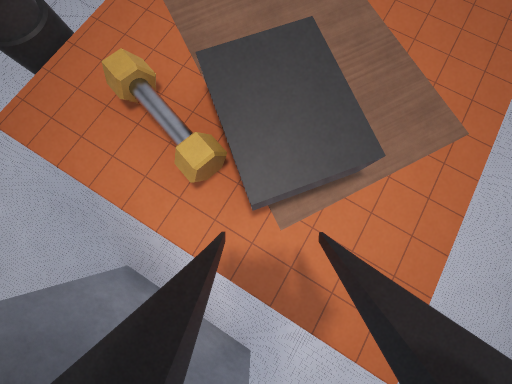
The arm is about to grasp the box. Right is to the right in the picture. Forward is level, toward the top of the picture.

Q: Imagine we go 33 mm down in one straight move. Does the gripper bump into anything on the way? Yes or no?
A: No
